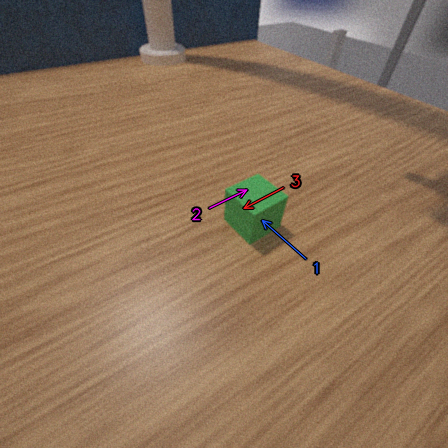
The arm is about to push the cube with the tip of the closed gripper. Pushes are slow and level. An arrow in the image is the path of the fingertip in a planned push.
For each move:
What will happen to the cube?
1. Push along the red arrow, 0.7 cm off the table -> It slides, and turns counterclockwise by about 35° (seen from above).
